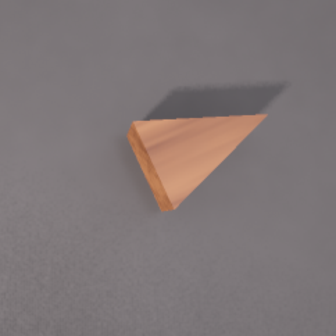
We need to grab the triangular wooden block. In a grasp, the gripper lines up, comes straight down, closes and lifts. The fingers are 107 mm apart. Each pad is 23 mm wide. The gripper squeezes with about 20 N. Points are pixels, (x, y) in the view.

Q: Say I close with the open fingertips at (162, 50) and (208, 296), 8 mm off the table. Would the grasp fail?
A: No
